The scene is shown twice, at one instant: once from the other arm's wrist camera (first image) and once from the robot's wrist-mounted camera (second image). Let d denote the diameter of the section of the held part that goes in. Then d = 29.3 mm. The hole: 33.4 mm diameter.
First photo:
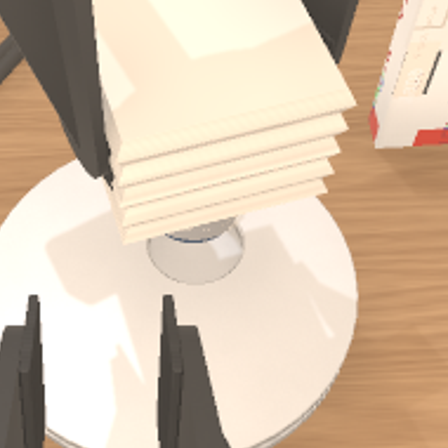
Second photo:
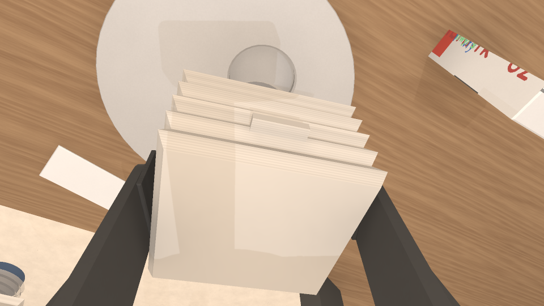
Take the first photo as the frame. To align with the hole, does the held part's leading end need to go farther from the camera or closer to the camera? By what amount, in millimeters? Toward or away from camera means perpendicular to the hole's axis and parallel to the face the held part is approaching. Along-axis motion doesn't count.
5 mm farther
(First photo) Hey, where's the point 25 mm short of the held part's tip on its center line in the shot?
(195, 157)
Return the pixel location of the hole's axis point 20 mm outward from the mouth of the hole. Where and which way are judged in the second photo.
(262, 96)
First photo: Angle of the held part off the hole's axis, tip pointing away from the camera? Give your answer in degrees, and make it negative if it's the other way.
+2
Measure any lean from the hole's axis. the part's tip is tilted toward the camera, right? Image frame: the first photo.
no
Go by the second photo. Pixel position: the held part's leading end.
(255, 110)
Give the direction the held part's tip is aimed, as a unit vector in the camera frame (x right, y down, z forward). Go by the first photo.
[0.03, 0.45, 0.89]
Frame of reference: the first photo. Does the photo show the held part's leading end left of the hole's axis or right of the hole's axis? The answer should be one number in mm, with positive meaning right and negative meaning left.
-1
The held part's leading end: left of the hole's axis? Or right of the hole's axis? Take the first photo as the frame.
left
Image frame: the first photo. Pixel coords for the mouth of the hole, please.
(195, 241)
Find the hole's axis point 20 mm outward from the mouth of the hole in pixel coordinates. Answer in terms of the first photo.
(196, 208)
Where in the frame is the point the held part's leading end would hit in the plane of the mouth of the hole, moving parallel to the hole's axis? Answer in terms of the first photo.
(192, 253)
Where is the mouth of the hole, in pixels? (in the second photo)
(262, 79)
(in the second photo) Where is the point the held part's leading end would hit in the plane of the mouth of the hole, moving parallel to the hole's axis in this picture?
(255, 86)
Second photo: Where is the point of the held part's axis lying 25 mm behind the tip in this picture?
(255, 142)
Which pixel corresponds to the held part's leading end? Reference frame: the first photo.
(192, 206)
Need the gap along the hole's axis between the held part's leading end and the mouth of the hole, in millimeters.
27
